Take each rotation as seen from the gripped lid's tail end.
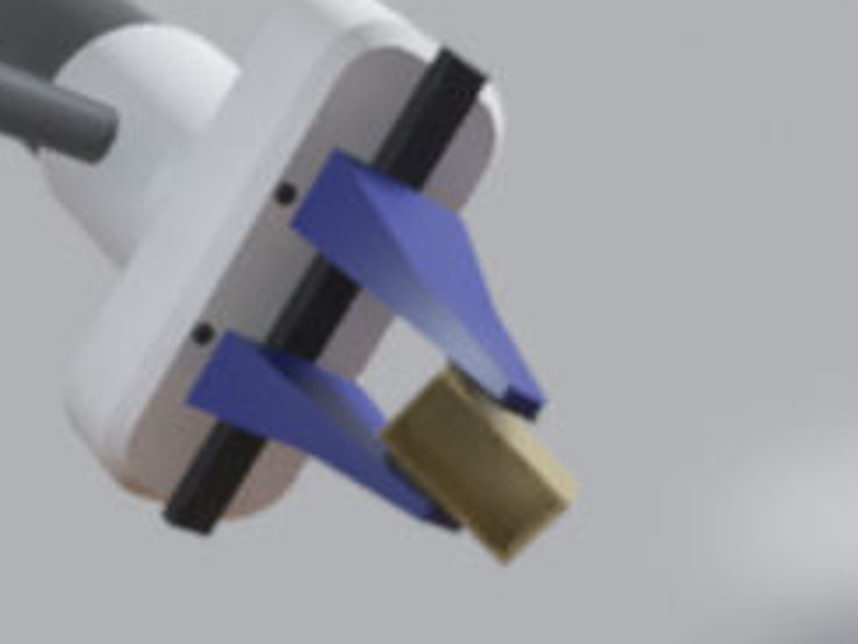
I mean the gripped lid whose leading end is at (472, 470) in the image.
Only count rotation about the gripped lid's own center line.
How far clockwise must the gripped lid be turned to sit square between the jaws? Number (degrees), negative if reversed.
+13
